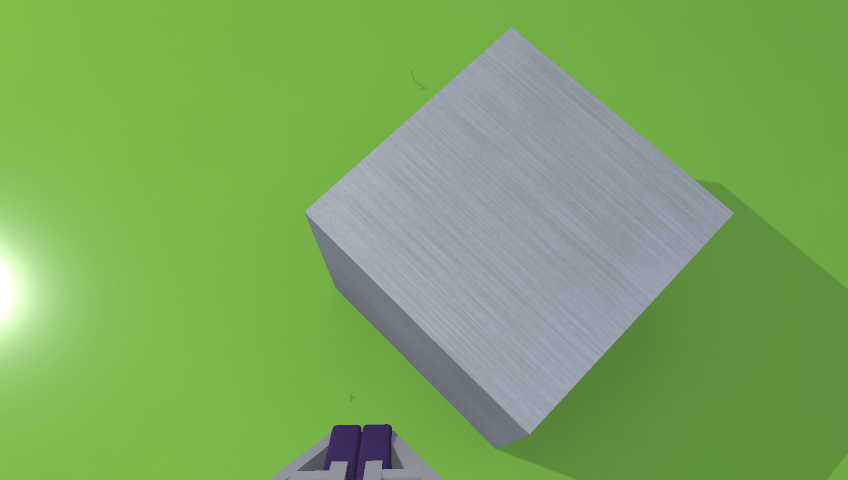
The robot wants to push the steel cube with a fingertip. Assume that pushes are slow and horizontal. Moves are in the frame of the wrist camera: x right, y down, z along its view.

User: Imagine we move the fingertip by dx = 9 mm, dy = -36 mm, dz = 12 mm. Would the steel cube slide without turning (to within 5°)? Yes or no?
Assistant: No

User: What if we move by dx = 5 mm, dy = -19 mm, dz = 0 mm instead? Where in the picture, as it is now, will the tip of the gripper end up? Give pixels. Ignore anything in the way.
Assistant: (388, 360)

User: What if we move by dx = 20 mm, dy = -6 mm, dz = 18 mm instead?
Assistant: (463, 405)

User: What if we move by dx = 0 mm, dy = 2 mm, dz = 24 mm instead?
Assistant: (372, 438)
